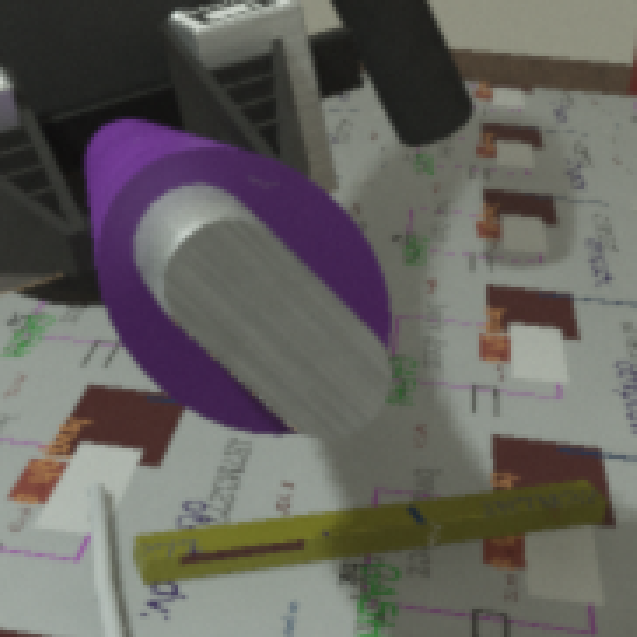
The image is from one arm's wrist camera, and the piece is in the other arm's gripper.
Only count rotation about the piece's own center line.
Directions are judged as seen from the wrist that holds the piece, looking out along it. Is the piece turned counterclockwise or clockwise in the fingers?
Clockwise
